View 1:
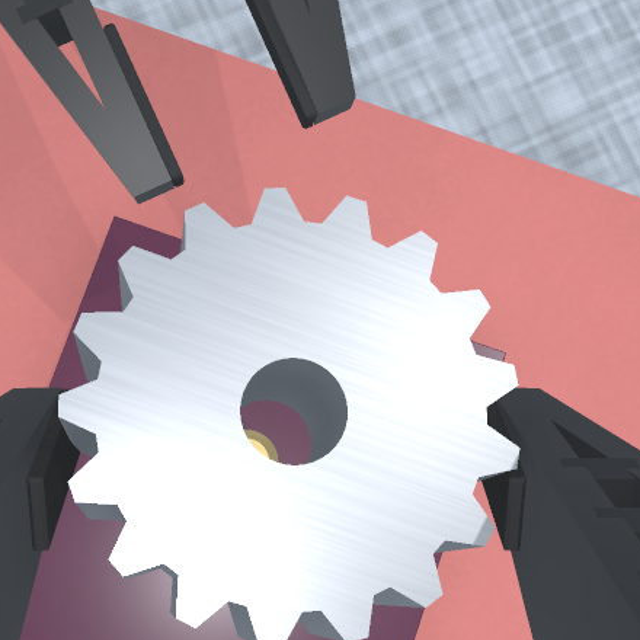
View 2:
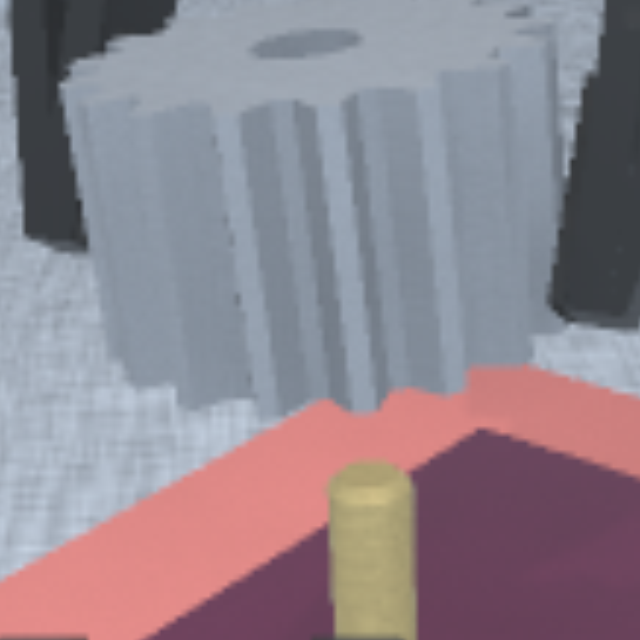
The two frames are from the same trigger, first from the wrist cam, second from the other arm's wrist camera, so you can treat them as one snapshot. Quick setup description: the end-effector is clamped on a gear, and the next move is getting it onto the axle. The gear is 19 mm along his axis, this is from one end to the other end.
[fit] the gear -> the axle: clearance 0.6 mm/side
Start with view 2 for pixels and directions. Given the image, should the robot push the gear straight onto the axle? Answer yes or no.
No. Tilt the gear's back end 3° right, pivoting on its lower end. Move the gear 2 mm right. Then guide it straight on.
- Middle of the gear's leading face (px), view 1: [267, 444]
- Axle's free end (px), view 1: [246, 461]
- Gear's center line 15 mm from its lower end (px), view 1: [287, 419]
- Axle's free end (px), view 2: [369, 474]
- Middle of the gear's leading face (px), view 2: [339, 315]
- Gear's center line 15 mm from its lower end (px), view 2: [313, 106]
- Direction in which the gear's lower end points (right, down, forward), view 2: [0.14, 0.84, 0.52]
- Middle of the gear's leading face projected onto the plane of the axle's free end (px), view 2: [348, 473]
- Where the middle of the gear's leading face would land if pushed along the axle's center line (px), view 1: [261, 457]
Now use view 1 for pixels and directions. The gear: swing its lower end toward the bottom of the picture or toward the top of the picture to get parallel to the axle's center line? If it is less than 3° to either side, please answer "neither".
neither
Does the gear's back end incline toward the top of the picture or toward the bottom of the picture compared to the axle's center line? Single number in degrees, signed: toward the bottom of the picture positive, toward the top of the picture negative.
-1
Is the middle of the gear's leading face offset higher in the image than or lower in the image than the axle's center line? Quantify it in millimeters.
0 mm
